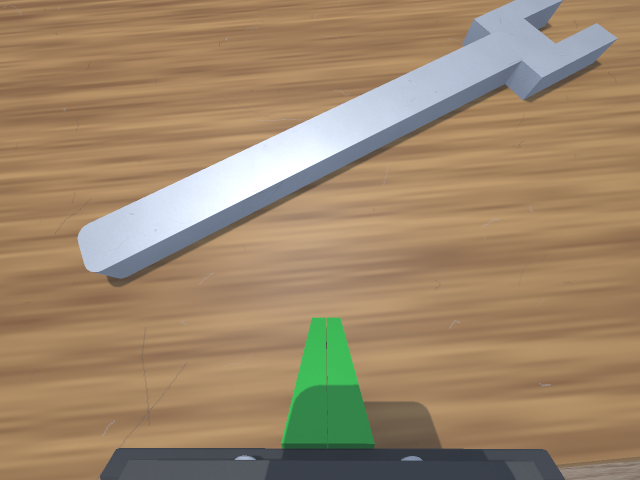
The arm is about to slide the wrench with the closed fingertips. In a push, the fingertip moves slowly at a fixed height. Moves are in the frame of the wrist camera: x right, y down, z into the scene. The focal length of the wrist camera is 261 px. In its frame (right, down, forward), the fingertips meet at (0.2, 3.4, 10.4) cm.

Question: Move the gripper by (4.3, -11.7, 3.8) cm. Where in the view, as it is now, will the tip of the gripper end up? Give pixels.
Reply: (403, 88)

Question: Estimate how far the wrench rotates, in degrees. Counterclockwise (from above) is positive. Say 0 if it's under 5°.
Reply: 0

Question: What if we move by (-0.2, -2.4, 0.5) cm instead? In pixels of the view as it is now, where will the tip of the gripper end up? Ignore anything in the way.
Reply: (320, 262)

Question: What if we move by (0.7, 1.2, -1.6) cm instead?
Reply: (347, 374)
